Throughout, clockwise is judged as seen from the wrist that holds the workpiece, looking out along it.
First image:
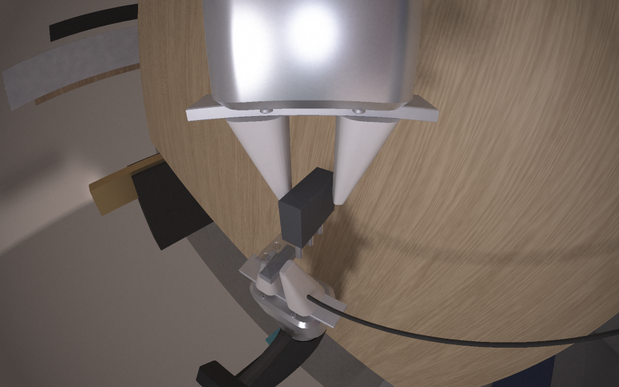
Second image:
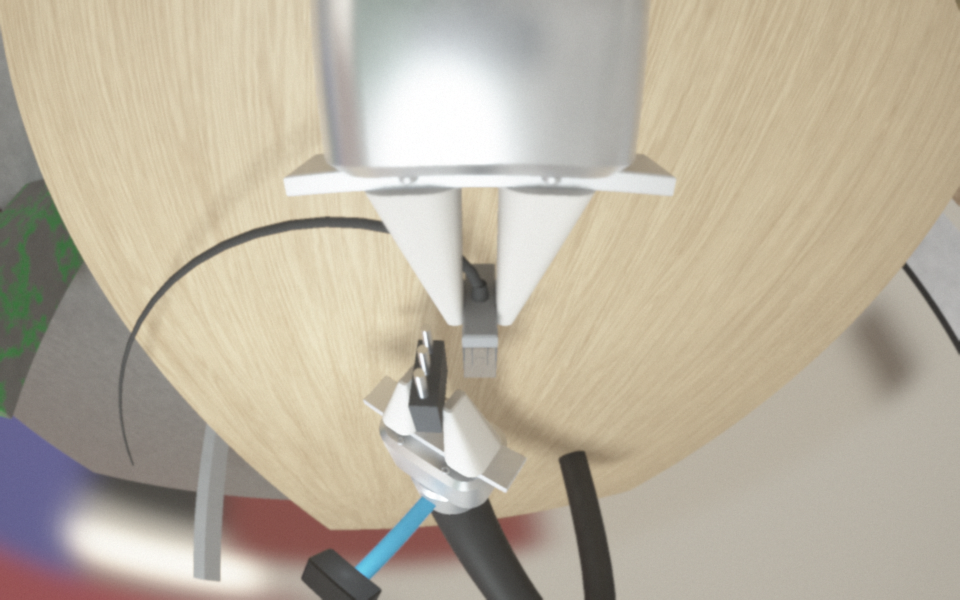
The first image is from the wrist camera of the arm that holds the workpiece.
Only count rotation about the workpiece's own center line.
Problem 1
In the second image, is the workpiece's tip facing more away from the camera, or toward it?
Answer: toward
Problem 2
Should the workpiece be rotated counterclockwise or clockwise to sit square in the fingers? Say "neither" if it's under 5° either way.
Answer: counterclockwise
